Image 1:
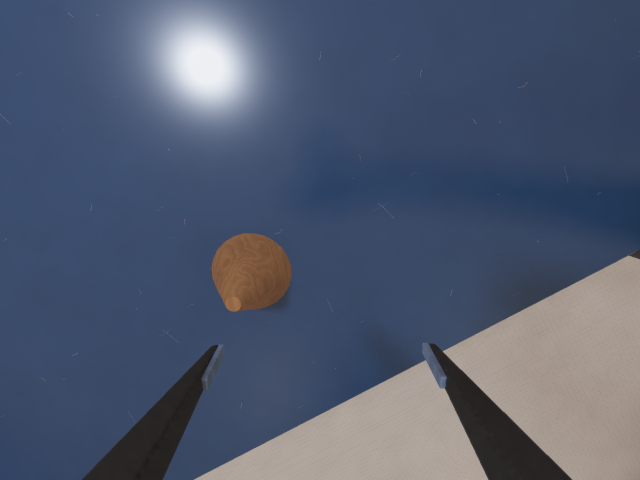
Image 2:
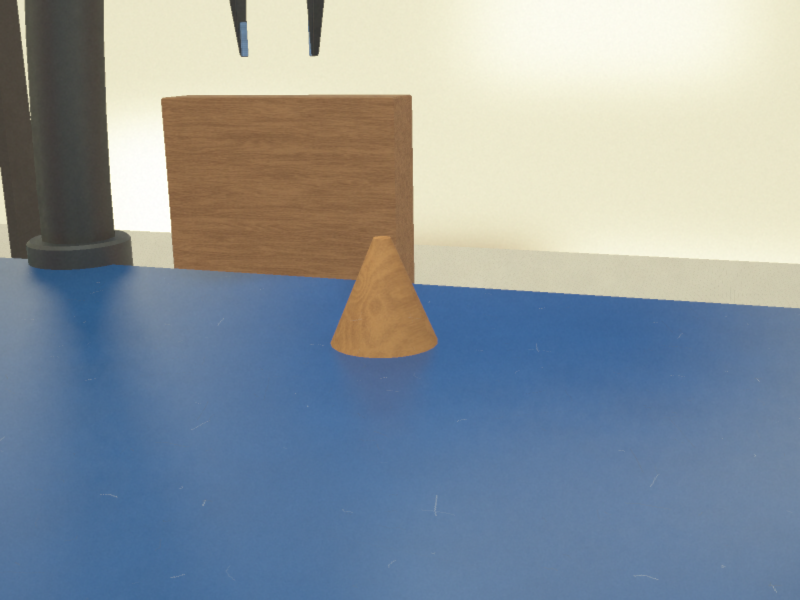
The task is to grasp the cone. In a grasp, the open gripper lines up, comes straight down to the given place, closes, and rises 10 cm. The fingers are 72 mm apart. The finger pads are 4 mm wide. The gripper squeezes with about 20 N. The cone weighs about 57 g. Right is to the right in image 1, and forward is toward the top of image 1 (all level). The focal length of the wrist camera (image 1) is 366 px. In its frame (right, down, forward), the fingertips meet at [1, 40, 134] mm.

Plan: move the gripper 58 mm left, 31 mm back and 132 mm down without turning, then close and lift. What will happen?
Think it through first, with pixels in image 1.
Open fingertips: [195, 291] and [292, 290]
Their height above the table: 44 mm
Way in: clear.
The fingers overlap it by 23 mm from their tips.
Width at the pads: 30 mm
Once gripped, the pads press on it about 25° from head-on.
Weight: about 57 g
Center of mass: [246, 280], 1 mm horizontally from the middle of where it's gripped
The pads can hold that.
Answer: It's held firmly, and lifts cleanly.
